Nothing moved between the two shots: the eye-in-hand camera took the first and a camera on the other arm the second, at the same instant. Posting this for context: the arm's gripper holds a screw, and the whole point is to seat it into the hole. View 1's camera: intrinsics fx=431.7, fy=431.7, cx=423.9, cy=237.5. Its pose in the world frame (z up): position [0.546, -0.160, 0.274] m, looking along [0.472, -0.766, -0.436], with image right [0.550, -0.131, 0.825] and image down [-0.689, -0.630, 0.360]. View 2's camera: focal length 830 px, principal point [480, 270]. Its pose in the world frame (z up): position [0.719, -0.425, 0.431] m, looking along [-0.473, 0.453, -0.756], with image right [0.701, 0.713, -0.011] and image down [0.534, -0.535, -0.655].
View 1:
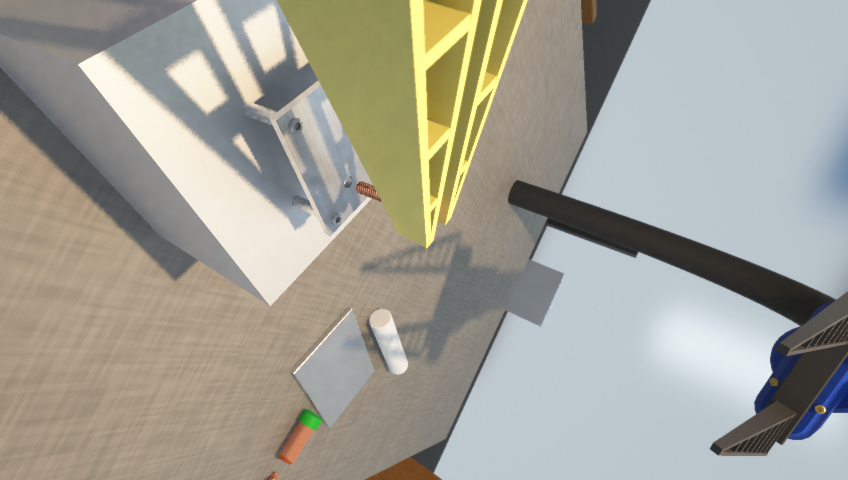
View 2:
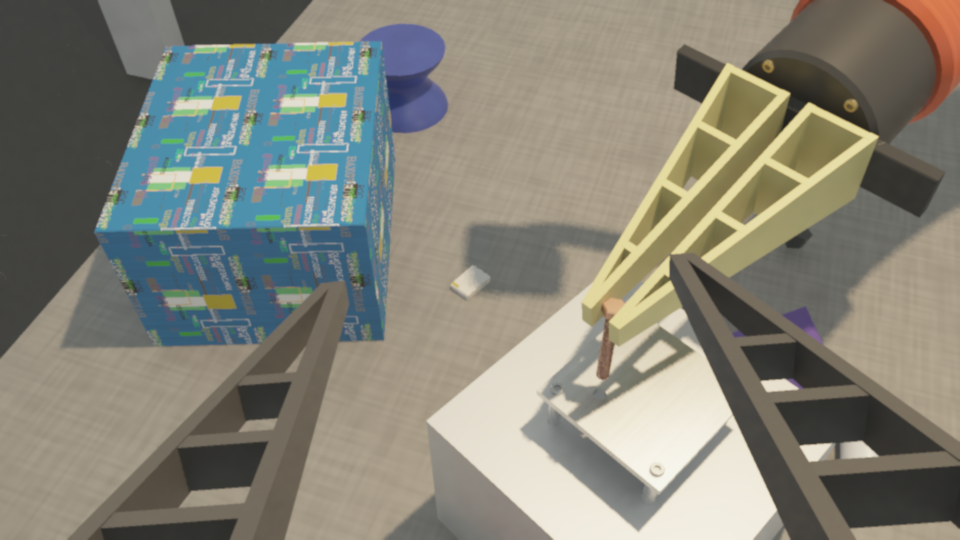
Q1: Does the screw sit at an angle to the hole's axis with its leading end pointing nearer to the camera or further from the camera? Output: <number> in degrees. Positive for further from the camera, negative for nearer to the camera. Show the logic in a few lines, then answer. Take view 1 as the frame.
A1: If it were straight, the screw would be seen about 54° from end-on
It's seen about 46° from end-on
Its rear end leans 54 - 46 = 8° nearer to the camera, so its leading end points further from the camera
So: +8
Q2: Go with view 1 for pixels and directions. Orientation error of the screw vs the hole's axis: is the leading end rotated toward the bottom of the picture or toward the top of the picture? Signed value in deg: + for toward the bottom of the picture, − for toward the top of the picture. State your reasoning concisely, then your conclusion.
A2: Leading end at [359, 186]
10 mm back along its center line: [377, 193]
If it were straight, that would be at [379, 194]
The difference has a component of 0.2 px toward the top of the picture
At about 2.62 px/mm, that's 0.2 / 2.62 = 0.1 mm
Its rear end leans asin(0.1 / 10) = 1° that way, so its leading end points toward the bottom of the picture
So: +1
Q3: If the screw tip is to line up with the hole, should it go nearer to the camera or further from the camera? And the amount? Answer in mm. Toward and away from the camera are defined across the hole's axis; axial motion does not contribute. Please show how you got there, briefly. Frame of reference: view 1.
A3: View 1: leading end at [359, 186], hole at [348, 182]
View 2: leading end at [602, 375], hole at [599, 394]
Let g be the gap along the axis, d the offset away from view 1's camera, and s the offset downward in view 1
s ≈ 0.1 mm
In view 1 it looks 4.8 mm out along the axis: 0.79 g + 0.61 d = 4.8
In view 2 it looks 7.0 mm out along the axis: 0.55 g - 0.84 d - 0.05 s = 7.0
Solving: g = 8.3 mm, d = -2.9 mm
So: 2.9 mm further
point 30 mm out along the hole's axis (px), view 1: [407, 206]
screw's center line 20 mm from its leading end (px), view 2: [609, 338]
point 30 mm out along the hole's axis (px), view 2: [608, 347]
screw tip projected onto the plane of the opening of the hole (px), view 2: [600, 387]
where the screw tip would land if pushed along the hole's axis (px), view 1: [343, 180]
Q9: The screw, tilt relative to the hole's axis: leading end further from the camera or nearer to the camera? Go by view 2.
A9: nearer
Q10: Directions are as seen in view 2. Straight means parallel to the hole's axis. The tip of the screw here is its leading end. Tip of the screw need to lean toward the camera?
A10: No
